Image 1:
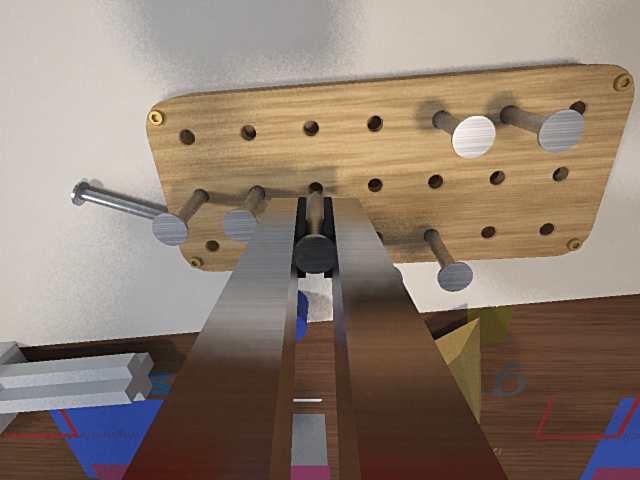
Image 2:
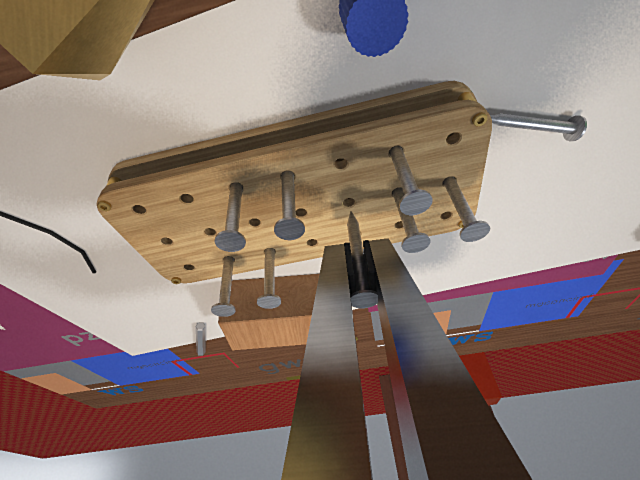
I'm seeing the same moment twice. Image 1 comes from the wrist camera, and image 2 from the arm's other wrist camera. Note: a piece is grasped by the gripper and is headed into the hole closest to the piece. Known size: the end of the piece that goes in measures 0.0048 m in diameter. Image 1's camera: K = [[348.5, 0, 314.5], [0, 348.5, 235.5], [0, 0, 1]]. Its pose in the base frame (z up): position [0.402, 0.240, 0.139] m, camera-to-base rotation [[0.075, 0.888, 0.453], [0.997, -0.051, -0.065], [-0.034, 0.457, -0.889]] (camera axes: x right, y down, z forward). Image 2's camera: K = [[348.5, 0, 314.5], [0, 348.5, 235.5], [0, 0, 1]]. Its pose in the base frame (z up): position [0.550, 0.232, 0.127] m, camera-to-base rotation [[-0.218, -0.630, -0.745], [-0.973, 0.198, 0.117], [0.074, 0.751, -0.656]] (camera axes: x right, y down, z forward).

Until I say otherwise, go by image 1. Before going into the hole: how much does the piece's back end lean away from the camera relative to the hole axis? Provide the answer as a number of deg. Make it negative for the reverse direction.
0
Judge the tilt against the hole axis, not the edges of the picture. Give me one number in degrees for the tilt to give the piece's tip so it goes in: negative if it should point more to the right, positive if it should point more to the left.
-2°
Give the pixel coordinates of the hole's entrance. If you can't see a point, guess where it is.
[315, 189]
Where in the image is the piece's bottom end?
[314, 192]
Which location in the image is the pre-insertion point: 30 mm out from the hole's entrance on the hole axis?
[312, 225]
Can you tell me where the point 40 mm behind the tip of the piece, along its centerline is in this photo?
[314, 249]
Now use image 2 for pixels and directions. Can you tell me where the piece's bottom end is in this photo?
[350, 211]
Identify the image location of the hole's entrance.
[348, 203]
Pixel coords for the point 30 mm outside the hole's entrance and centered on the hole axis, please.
[360, 258]
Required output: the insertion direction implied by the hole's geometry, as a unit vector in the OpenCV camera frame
[-0.07, -0.75, 0.66]
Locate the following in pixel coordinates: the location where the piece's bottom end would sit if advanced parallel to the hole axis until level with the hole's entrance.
[349, 204]
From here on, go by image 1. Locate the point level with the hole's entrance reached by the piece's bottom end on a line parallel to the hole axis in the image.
[315, 187]
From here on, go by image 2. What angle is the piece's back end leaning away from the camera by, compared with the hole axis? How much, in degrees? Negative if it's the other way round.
-1
